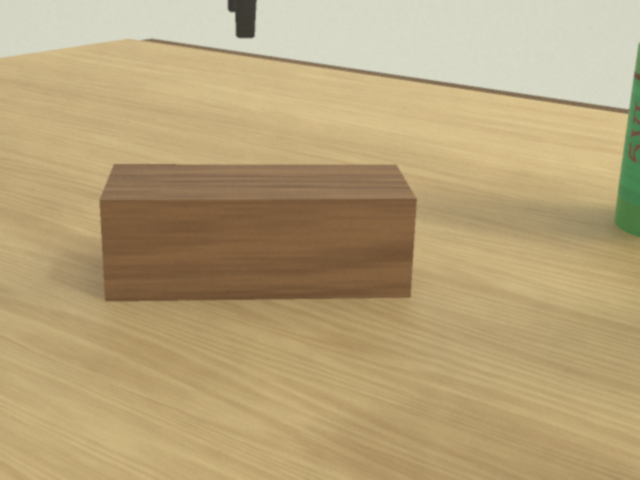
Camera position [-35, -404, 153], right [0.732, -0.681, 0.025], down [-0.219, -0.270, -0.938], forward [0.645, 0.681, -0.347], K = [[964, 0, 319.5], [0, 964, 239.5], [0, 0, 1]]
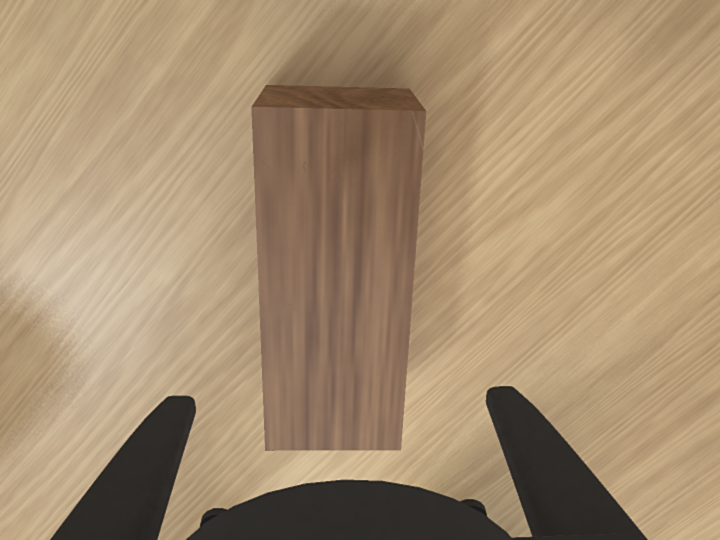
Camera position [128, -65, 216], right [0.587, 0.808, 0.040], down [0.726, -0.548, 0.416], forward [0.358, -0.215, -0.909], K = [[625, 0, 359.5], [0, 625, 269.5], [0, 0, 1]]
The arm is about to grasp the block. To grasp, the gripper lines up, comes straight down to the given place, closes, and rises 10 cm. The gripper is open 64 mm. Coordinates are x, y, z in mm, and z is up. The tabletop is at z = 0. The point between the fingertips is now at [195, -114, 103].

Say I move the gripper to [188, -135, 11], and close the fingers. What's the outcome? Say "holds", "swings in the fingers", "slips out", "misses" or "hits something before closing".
hits something before closing
